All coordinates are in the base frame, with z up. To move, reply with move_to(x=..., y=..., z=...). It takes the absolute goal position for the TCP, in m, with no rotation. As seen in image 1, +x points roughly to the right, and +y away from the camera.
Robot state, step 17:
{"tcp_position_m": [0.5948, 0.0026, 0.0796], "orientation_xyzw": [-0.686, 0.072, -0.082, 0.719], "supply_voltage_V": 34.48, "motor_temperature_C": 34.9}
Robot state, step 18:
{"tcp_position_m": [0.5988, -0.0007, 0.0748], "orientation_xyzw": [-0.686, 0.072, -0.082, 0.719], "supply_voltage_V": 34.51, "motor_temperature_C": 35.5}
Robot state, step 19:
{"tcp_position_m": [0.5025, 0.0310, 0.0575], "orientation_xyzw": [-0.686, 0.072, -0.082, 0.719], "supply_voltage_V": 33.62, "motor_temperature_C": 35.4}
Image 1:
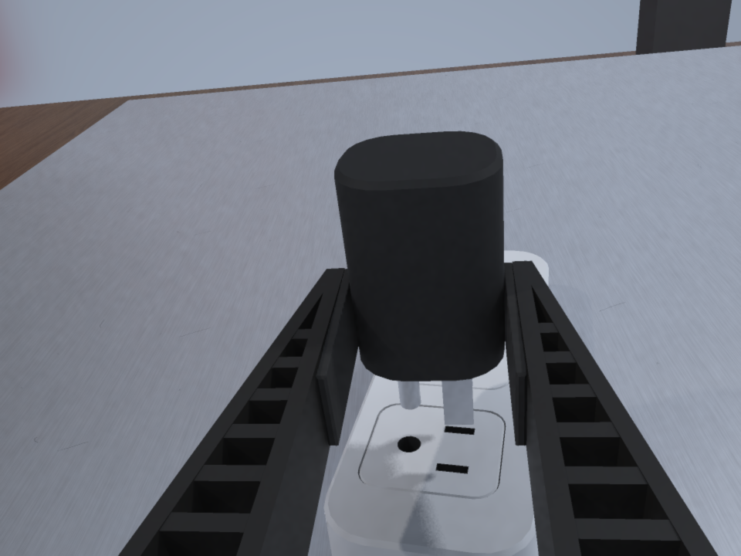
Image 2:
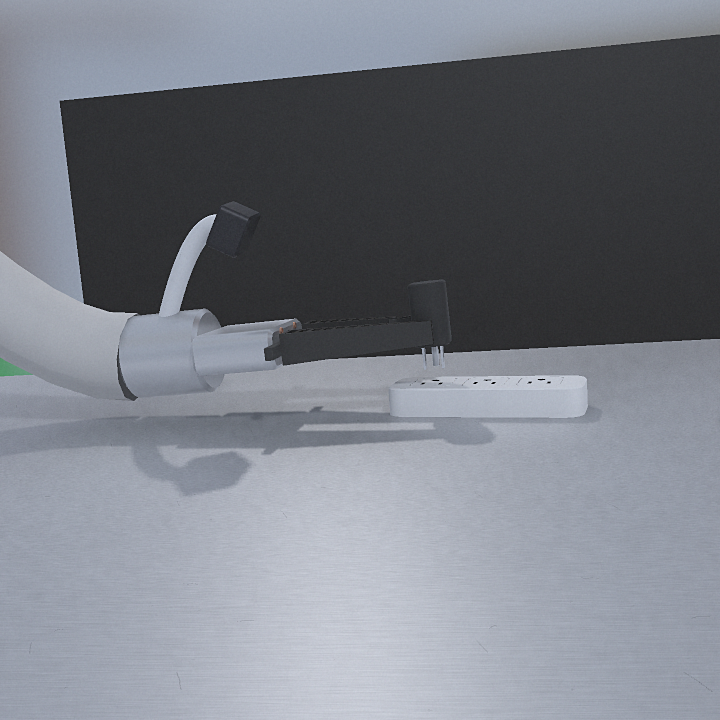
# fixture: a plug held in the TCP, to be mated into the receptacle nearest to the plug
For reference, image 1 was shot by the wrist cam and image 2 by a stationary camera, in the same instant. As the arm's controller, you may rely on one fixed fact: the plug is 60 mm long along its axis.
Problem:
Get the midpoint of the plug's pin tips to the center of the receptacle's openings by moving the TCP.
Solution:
move_to(x=0.5010, y=0.0291, z=0.0468)
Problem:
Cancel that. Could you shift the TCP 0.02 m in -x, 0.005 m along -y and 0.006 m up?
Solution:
move_to(x=0.4825, y=0.0260, z=0.0635)
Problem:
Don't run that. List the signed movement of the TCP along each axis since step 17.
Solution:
[-0.0923, 0.0284, -0.0221]
